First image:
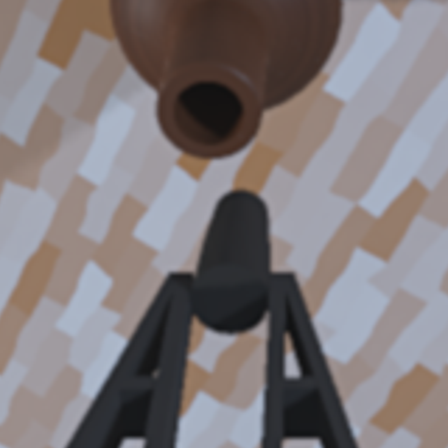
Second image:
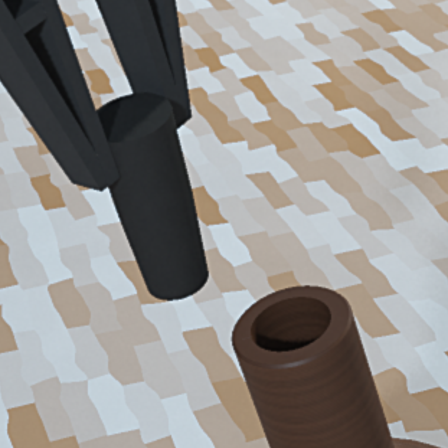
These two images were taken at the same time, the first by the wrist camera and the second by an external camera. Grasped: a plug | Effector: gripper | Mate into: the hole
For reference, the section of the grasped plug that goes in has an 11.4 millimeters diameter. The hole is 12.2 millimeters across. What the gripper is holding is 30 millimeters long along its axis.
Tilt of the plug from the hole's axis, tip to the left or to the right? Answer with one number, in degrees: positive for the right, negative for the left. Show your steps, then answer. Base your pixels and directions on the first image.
Tip at (241, 214)
20 mm back along its center line: (233, 269)
If it were straight, that would be at (235, 279)
The difference has a component of 2.7 px to the left
At about 6.4 px/mm, that's 2.7 / 6.4 = 0.4 mm
Its back end leans asin(0.4 / 20) = 1° that way, so its tip points to the right
So: +1

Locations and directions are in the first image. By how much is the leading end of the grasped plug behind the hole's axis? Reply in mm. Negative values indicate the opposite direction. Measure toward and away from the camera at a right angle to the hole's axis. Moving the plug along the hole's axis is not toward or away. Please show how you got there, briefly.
The first image: tip at (241, 214), hole at (208, 113)
The second image: tip at (177, 279), hole at (290, 323)
Let g be the gap along the axis, d the offset away from the first image's camera, and s the offset to the right in the first image
s ≈ 7.7 mm
In the first image it looks 16.0 mm out along the axis: 0.44 g + 0.9 d - 0.04 s = 16.0
In the second image it looks 11.5 mm out along the axis: 0.79 g + 0.52 d - 0.31 s = 11.5
Solving: g = 8.3 mm, d = 14.0 mm
So: +14.0

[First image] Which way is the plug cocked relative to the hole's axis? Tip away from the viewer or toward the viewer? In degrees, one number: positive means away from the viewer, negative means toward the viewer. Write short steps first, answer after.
If it were straight, the plug would be seen about 31° from end-on
It's seen about 26° from end-on
Its back end leans 31 - 26 = 5° toward the viewer, so its tip points away from the viewer
So: +5
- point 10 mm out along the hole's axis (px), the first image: (204, 140)
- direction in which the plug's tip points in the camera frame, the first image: [0.02, -0.45, 0.89]
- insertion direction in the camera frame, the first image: [0.01, -0.53, 0.85]
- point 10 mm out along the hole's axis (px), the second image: (272, 270)
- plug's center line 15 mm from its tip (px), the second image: (154, 200)
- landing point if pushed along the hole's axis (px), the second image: (193, 319)
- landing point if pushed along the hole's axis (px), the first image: (243, 191)

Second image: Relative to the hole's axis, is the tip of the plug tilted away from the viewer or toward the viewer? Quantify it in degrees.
away, 4°

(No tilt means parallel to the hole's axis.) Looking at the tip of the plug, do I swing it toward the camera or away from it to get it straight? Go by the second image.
Toward
